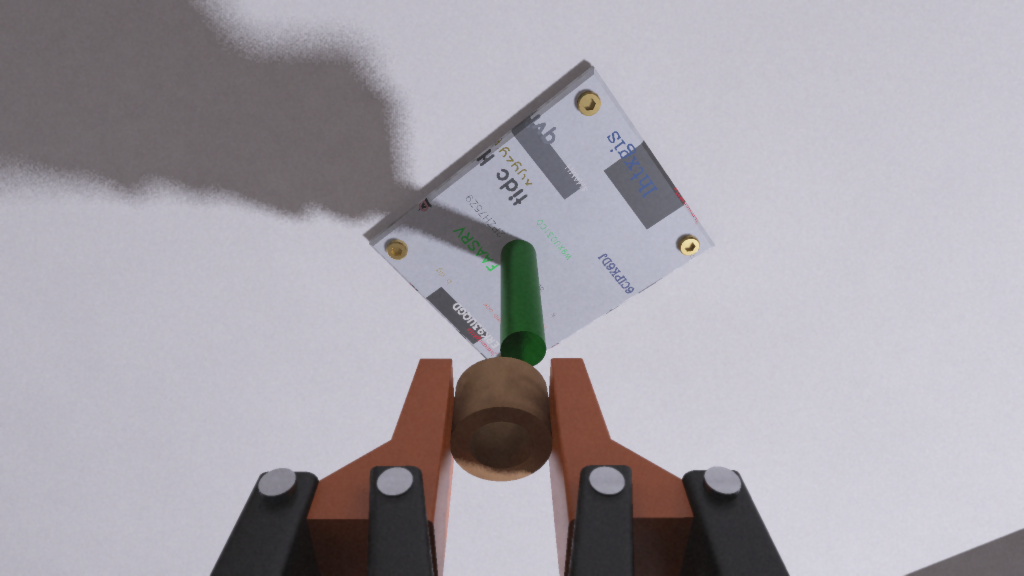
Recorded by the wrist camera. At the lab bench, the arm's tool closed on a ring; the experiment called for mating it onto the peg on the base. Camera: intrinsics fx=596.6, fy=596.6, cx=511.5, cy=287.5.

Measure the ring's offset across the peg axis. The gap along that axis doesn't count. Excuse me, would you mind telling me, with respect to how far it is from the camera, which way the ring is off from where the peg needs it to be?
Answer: Too far from the camera
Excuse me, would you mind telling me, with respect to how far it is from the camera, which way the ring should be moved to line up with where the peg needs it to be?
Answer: Nearer the camera
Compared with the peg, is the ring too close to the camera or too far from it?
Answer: Too far
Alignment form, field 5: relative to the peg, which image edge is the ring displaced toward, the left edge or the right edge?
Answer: Left edge
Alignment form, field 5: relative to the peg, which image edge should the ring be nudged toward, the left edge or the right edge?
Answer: Right edge
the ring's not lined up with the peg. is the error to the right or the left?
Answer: to the left
